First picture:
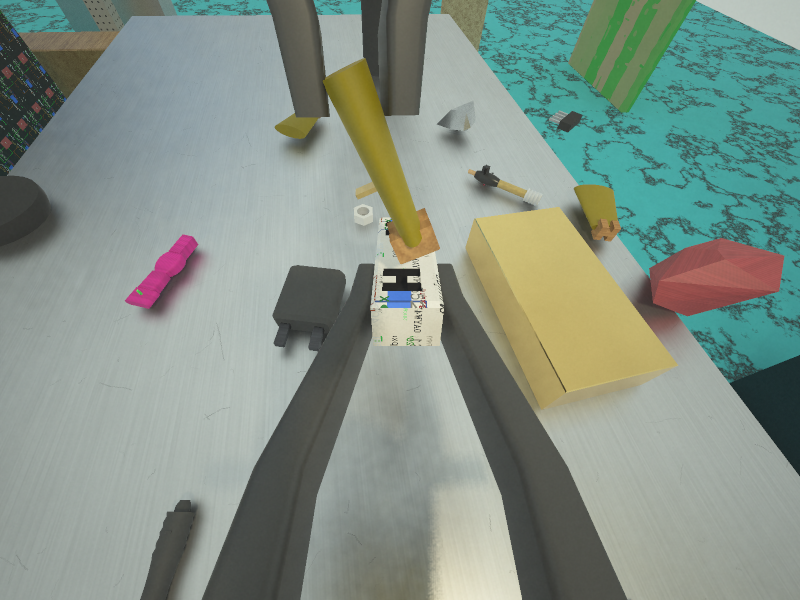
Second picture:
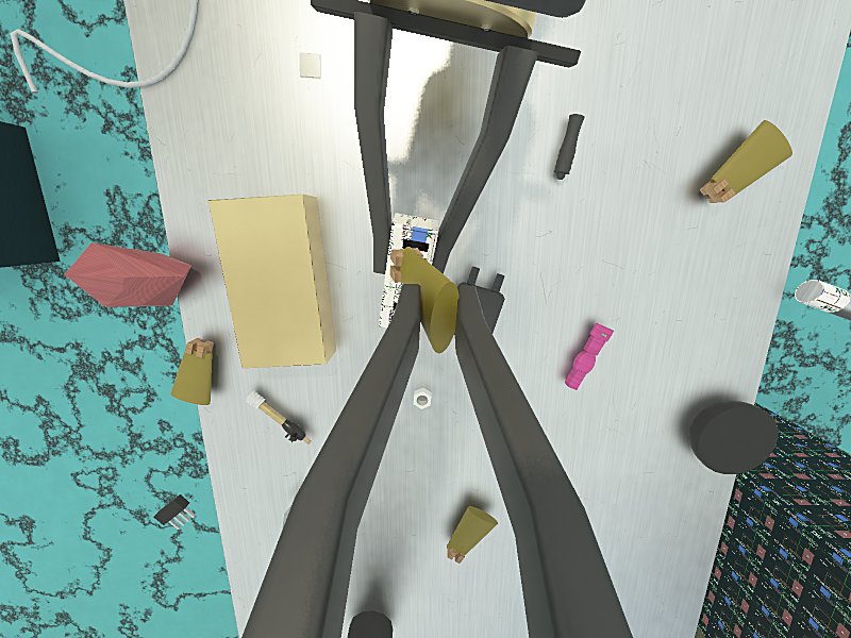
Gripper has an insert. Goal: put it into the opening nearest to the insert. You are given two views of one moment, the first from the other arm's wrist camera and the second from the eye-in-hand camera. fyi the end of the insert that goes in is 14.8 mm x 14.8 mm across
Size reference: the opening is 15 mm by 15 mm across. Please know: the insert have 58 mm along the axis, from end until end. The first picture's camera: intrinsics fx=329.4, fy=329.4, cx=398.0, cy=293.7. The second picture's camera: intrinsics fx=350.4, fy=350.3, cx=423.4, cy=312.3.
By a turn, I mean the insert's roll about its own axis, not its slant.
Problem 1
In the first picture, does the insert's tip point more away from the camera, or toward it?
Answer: away
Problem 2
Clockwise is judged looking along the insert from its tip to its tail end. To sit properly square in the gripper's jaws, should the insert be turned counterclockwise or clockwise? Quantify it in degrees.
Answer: clockwise, 4 deg
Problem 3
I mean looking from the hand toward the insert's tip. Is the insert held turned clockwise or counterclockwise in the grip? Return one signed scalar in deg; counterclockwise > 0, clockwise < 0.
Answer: -4
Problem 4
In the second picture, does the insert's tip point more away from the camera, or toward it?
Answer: away
